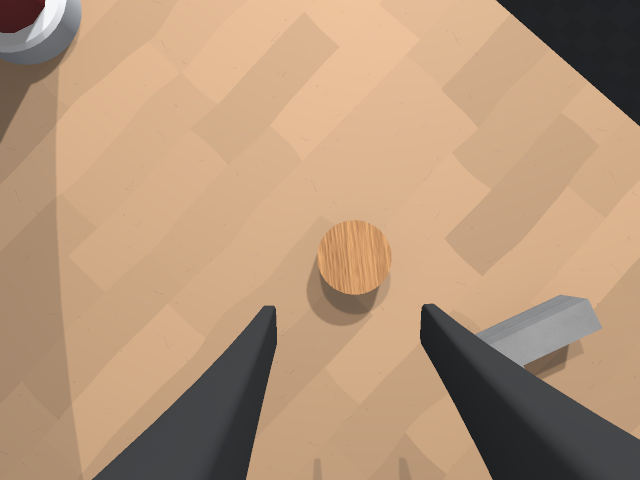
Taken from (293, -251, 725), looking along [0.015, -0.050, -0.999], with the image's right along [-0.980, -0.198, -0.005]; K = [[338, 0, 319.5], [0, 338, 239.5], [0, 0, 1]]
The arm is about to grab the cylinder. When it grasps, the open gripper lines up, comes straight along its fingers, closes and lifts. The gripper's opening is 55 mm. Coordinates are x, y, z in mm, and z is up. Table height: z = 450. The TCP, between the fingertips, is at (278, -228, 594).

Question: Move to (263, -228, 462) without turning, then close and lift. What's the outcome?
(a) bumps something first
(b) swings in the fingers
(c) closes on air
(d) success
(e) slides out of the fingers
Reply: e
